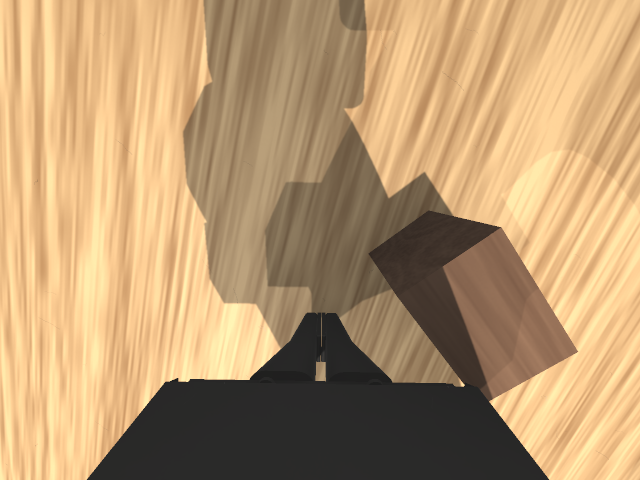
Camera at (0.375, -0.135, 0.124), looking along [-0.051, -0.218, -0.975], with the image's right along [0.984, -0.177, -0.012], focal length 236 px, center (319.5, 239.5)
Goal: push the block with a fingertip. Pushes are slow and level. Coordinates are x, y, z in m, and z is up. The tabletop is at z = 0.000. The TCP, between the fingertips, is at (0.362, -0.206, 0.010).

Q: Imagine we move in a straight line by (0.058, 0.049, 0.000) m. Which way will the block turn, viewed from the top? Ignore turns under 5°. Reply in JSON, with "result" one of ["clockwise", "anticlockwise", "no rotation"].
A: {"result": "clockwise"}

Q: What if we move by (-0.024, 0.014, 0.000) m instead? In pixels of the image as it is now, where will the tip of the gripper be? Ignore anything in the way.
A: (271, 307)

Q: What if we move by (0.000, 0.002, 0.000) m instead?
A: (320, 320)
